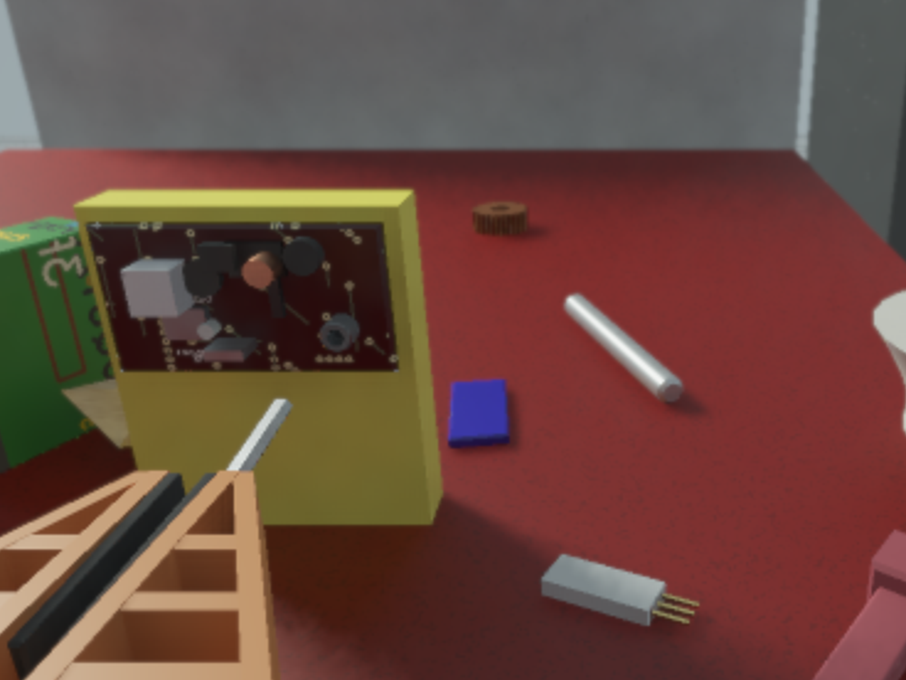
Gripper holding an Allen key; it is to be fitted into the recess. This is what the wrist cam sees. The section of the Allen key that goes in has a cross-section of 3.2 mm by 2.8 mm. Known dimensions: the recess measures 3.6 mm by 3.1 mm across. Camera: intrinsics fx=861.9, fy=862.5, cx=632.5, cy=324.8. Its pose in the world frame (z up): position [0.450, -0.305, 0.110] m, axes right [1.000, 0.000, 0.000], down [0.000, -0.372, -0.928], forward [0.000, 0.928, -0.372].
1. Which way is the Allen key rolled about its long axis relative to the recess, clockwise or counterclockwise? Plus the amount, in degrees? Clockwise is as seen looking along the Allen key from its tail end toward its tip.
Hard to tell from this view: probably between 15 deg clockwise and 22 deg counterclockwise. I'd look again from closer, or from another side.
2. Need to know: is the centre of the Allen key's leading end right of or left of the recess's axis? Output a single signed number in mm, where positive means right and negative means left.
-0.4
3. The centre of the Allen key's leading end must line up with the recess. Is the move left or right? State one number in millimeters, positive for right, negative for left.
0.4
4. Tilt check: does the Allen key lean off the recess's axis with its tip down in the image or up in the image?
Up
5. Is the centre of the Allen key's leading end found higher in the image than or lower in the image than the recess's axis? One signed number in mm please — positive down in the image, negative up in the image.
1.1
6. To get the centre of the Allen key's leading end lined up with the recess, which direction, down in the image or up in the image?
Up
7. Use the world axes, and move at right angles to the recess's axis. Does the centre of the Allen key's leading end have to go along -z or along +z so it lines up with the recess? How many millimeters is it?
+z, 1.1 mm
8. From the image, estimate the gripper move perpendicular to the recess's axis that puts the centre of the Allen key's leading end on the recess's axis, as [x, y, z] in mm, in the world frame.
[0.4, 0.0, 1.1]
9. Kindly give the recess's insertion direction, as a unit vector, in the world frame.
[0.00, 1.00, 0.00]
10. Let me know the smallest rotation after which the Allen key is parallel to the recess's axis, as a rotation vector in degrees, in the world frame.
[-6, 0, 1]
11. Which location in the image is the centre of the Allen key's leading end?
(283, 405)
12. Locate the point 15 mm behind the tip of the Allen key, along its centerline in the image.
(245, 462)
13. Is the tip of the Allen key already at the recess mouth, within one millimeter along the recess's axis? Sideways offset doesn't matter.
No
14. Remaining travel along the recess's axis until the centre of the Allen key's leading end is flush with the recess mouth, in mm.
25.6 mm
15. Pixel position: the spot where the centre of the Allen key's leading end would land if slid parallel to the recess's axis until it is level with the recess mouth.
(334, 343)
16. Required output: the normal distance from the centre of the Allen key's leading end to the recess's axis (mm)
1.1 mm
